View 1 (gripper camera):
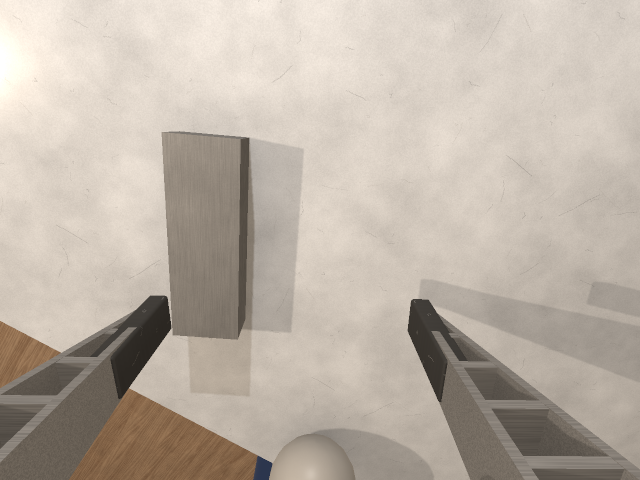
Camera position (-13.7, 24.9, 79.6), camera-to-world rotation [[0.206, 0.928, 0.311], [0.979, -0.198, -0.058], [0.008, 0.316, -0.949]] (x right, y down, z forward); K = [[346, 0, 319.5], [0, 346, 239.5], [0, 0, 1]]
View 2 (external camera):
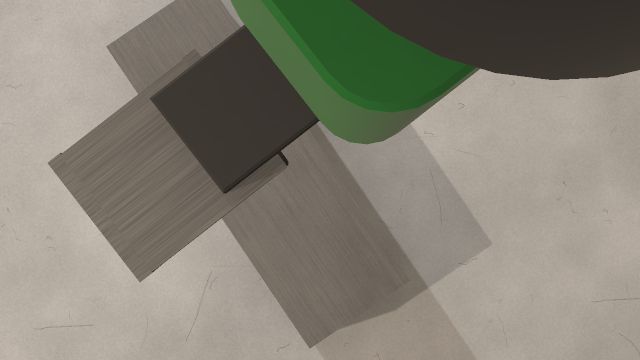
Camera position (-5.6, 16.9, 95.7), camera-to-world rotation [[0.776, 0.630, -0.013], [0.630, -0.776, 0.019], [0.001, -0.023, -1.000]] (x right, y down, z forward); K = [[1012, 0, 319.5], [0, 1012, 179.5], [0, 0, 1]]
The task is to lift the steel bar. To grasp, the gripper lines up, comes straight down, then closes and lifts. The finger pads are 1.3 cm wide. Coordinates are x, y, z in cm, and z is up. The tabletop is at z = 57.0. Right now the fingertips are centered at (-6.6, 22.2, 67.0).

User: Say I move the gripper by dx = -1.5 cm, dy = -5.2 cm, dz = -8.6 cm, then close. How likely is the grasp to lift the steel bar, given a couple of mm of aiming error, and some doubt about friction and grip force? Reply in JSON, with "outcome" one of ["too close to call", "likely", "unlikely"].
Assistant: {"outcome": "likely"}

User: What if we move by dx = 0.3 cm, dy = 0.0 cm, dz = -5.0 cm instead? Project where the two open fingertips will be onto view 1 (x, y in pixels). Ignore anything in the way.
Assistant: (208, 270) and (387, 273)

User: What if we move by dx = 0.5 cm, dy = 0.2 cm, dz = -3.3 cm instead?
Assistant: (203, 287) and (398, 290)
